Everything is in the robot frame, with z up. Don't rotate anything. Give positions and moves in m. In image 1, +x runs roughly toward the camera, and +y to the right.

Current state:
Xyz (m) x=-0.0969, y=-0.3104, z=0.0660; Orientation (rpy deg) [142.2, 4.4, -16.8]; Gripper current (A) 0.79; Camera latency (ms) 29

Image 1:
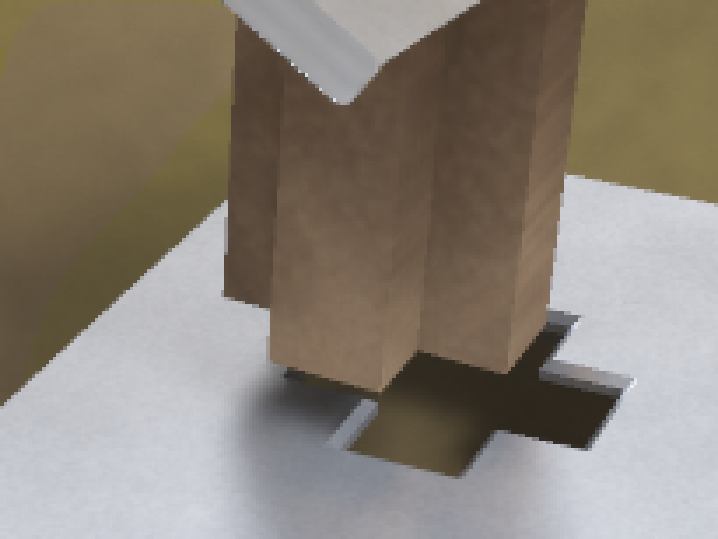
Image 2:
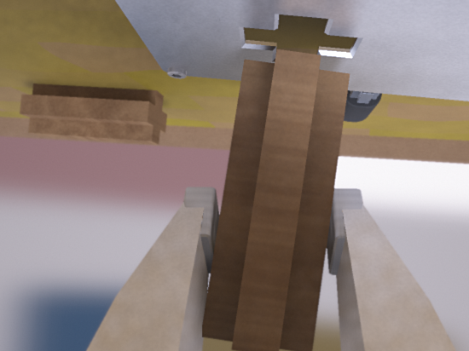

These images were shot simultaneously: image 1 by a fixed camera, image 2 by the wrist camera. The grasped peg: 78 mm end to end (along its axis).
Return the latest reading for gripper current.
0.79 A

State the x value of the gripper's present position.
-0.0969
